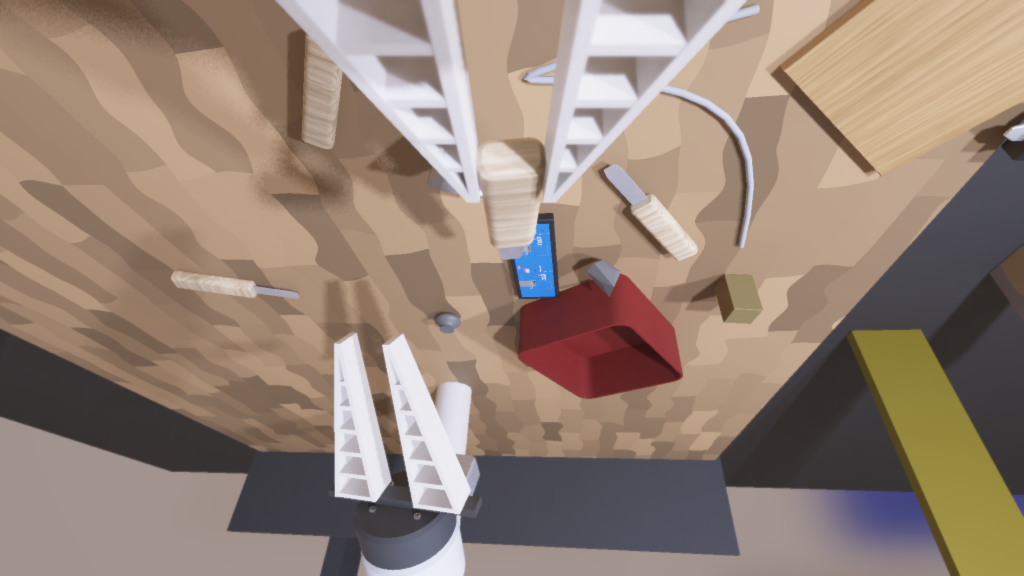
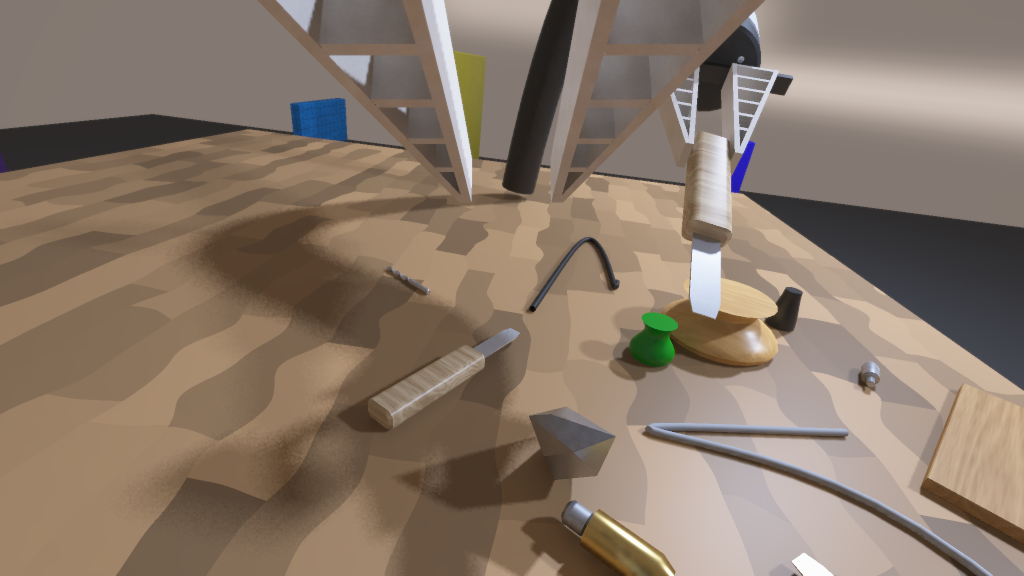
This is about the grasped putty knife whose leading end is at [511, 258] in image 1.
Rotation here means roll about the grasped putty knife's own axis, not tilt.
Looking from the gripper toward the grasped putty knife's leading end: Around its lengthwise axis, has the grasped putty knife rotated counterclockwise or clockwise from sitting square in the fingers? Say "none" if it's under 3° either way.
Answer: counterclockwise
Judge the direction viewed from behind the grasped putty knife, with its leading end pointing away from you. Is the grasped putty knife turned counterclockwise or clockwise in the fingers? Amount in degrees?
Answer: 6° counterclockwise
